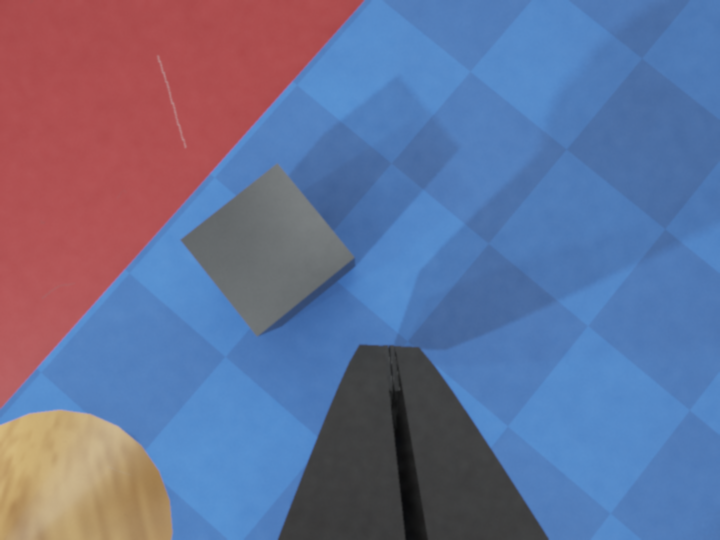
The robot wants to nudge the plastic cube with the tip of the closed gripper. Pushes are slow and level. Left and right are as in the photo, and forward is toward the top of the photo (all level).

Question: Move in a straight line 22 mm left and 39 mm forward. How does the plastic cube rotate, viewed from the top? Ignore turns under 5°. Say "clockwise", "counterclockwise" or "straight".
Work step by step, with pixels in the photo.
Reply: The push goes from (386, 369) to (316, 242).
In the photo, it goes mostly up.
The center of mass is at (279, 255).
The push's line passes right of the center of mass.
Pushing up, right of the center of mass, turns it counterclockwise.
Answer: counterclockwise

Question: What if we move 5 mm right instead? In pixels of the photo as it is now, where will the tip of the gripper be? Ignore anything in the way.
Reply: (403, 369)

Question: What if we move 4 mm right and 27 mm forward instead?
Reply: (398, 281)

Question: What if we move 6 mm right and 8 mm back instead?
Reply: (406, 394)

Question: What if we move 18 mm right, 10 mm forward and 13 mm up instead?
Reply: (457, 341)

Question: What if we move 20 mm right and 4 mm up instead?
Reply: (455, 372)

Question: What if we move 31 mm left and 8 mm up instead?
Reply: (279, 374)
